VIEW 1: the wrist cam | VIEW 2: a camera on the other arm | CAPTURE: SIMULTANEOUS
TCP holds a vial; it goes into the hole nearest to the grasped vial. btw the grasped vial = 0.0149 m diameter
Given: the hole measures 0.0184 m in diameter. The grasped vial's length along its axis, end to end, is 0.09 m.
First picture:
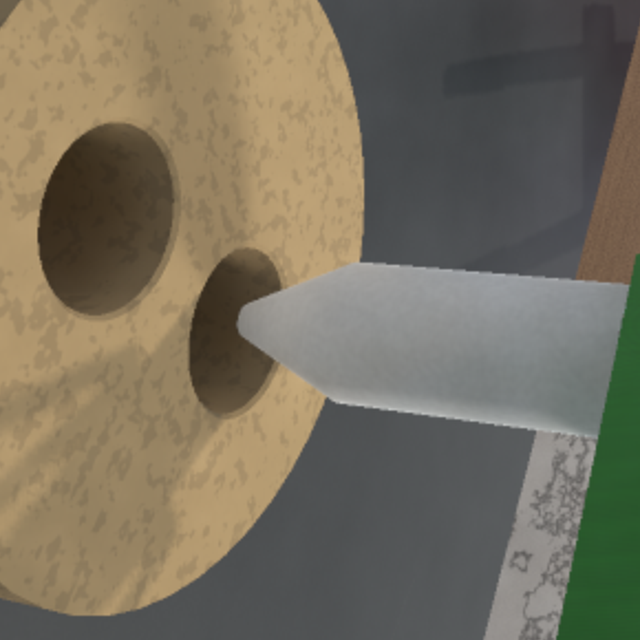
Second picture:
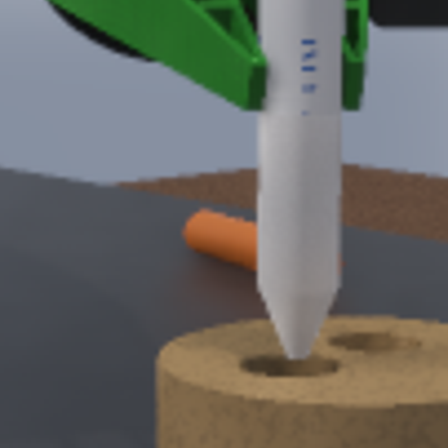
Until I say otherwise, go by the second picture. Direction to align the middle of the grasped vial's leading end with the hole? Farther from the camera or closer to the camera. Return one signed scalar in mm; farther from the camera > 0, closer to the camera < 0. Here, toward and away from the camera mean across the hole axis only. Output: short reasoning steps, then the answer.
The second picture: tip at [297, 357], hole at [289, 364]
The first picture: tip at [247, 320], hole at [242, 329]
Let g be the gap along the axis, d the offset away from the second picture's camera, and s the offset to the right in the second picture
s ≈ 1.4 mm
In the second picture it looks 1.4 mm out along the axis: 0.97 g + 0.23 d = 1.4
In the first picture it looks 0.3 mm out along the axis: 0.83 g - 0.53 d - 0.18 s = 0.3
Solving: g = 1.2 mm, d = 0.9 mm
=> -0.9

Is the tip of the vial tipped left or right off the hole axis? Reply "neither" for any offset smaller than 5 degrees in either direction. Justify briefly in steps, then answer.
Tip at [297, 357]
50 mm back along its center line: [300, 84]
If it were straight, that would be at [300, 84]
The difference has a component of 0.1 px right
At about 5.55 px/mm, that's 0.1 / 5.55 = 0.0 mm
Its back end leans asin(0.0 / 50) = 0° that way
=> neither

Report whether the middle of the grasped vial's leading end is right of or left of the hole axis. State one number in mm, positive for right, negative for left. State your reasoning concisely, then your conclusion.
Tip at [297, 357], hole at [289, 364]
Gap along the axis ≈ 1.2 mm
Pushed straight in, it lands at [297, 363]
Its miss has a component of 7.8 px right
Scale that way ≈ 5.48 px/mm
Offset = 7.8 / 5.48 = 1.4 mm
=> 1.4

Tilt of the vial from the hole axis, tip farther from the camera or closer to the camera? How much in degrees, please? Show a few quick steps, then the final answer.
If it were straight, the vial would be seen about 77° from end-on
It's seen about 76° from end-on
Its back end leans 77 - 76 = 1° closer to the camera, so its tip points farther from the camera
=> Farther, 1 degree

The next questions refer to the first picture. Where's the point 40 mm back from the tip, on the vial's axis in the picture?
[585, 356]

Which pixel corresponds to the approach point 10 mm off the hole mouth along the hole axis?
[318, 338]

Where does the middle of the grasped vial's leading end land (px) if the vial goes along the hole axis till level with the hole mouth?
[238, 319]
